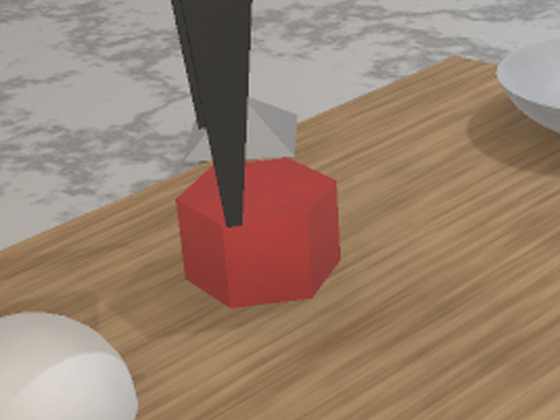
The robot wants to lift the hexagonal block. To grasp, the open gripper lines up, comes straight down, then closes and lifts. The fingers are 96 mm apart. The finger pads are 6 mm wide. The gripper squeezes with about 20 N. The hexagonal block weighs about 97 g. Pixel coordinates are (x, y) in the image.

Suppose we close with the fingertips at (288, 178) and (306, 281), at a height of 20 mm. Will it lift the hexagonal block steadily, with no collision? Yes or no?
Yes
